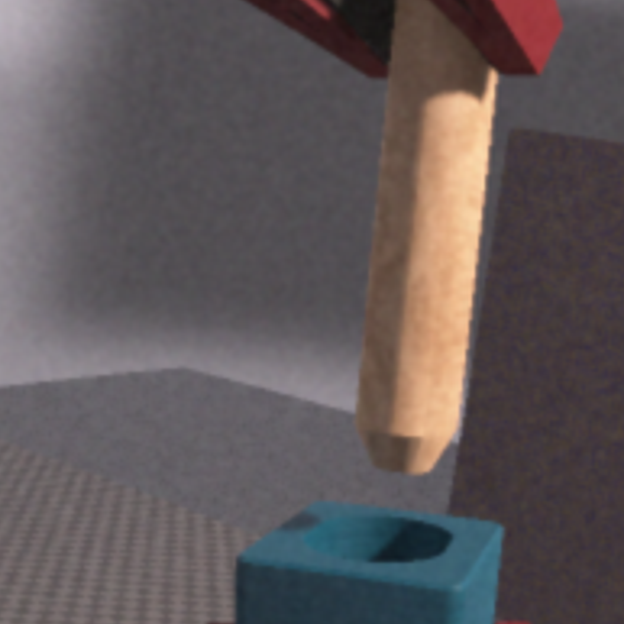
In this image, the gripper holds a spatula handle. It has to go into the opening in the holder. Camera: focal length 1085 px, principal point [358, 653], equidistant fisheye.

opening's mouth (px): [380, 537]
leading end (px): [402, 464]
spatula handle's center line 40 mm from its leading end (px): [445, 55]
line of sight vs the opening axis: 75°
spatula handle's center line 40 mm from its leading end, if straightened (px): [431, 54]
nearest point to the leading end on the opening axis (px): [385, 463]
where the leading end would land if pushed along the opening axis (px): [397, 539]

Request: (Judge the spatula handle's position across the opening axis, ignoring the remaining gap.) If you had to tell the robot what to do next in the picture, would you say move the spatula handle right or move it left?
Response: I'd say move it left.

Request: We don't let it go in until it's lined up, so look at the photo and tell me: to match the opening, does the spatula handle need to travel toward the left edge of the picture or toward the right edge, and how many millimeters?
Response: Toward the left edge, 1.7 mm

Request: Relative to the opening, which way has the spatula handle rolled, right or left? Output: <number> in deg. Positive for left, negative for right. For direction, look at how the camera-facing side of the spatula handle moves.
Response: -1

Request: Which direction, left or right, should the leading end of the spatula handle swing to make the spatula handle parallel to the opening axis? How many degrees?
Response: right, 2°

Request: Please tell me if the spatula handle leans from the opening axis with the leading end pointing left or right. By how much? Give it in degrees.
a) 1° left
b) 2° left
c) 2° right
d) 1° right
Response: b

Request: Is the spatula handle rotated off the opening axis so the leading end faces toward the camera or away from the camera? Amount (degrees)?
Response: 0°
